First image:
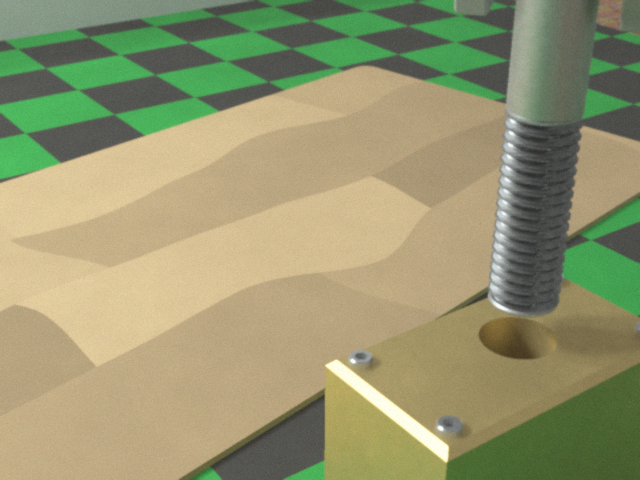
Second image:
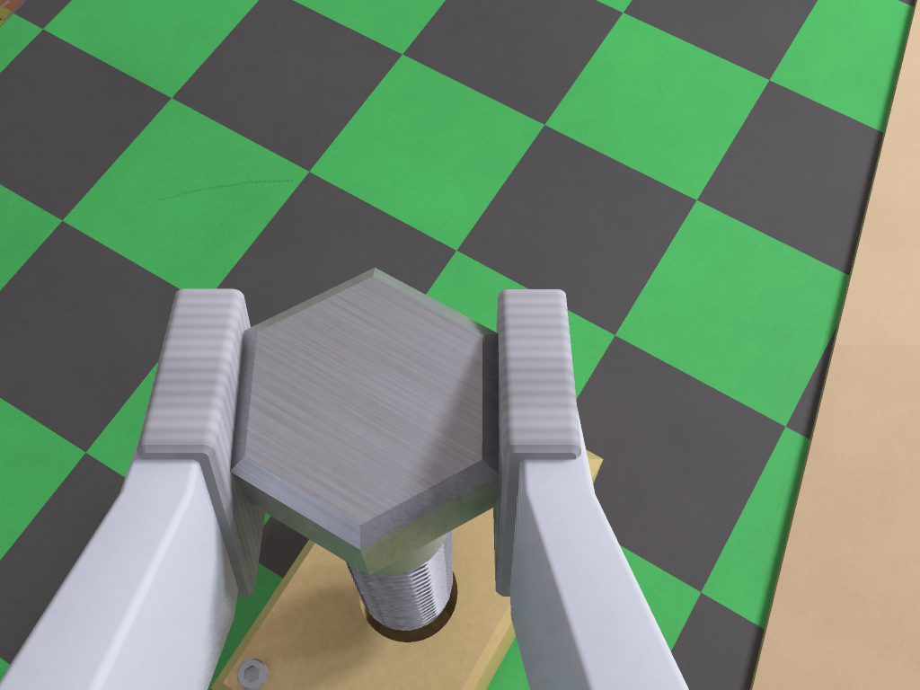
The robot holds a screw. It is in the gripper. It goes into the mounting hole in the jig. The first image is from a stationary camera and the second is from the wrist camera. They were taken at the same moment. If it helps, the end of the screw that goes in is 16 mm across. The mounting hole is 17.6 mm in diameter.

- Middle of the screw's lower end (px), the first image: (522, 300)
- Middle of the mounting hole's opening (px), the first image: (517, 337)
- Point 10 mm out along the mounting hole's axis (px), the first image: (522, 299)
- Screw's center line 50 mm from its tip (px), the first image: (547, 84)
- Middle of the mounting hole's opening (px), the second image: (408, 591)
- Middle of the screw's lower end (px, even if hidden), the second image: (405, 584)
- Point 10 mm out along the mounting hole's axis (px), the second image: (406, 580)
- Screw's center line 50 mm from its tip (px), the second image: (389, 504)
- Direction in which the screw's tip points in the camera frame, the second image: [-0.01, 0.41, 0.91]
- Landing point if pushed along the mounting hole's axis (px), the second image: (408, 595)
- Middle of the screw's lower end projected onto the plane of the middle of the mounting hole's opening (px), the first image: (518, 336)
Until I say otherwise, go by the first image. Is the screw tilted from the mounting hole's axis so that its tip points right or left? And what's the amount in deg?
0 degrees
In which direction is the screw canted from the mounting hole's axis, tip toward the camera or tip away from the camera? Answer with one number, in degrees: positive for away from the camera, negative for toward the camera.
0
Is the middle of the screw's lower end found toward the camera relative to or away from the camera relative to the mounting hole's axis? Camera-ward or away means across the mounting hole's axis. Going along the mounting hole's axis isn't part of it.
Away
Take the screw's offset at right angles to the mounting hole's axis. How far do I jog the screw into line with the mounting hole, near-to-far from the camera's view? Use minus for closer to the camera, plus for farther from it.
-1 mm
